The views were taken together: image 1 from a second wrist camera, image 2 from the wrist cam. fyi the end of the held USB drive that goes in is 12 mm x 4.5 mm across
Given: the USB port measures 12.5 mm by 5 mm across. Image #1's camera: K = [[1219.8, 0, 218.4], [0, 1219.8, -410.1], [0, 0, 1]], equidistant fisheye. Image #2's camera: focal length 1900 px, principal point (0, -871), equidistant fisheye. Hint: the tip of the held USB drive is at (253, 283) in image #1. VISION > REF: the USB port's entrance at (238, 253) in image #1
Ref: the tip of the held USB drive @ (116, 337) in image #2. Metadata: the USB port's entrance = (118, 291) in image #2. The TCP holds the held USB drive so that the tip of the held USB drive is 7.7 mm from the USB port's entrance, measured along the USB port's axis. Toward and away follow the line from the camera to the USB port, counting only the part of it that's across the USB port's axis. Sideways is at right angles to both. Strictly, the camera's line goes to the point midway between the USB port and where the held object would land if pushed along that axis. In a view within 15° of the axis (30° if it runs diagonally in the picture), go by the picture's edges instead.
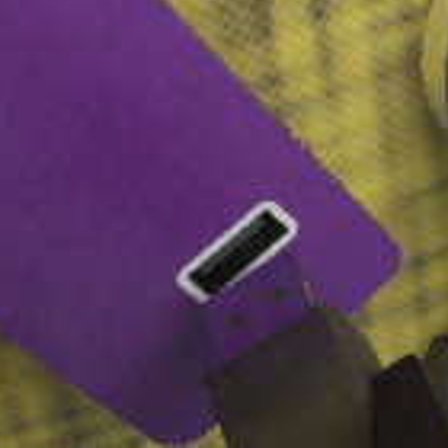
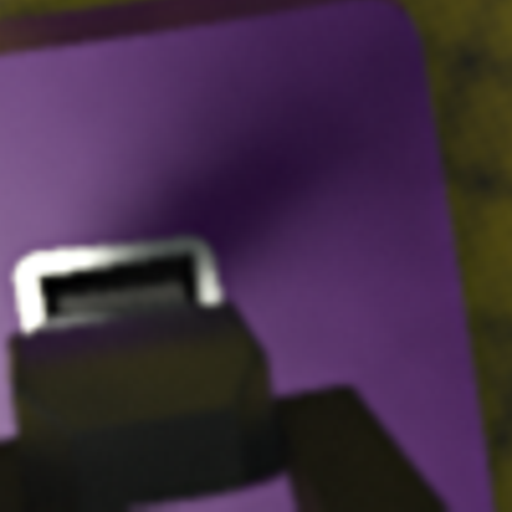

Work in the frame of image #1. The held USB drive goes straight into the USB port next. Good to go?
No. Swing the held USB drive's tail end 9° right and 3° closer to the camera, pivoting on its leading end. Move the held USB drive 0.5 mm right and 1.5 mm farther from the camera. Then guide it straight in.

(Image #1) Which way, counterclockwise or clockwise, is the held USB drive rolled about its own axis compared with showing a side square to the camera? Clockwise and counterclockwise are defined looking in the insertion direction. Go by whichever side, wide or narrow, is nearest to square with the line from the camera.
Counterclockwise
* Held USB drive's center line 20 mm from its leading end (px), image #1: (308, 411)
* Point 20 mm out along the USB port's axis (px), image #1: (308, 351)
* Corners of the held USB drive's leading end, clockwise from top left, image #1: (198, 302), (287, 244), (308, 264), (221, 321)
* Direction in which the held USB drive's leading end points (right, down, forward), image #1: [-0.24, -0.19, 0.95]
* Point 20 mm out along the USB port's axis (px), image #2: (94, 367)
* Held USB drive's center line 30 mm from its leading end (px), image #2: (154, 453)
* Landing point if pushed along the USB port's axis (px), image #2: (124, 309)
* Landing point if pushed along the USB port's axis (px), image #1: (228, 248)

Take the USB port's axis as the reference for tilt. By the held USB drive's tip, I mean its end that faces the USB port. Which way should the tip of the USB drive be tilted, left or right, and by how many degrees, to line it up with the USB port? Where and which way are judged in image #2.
Right, 8 degrees

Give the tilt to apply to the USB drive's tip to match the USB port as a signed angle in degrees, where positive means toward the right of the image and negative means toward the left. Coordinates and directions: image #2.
+8°
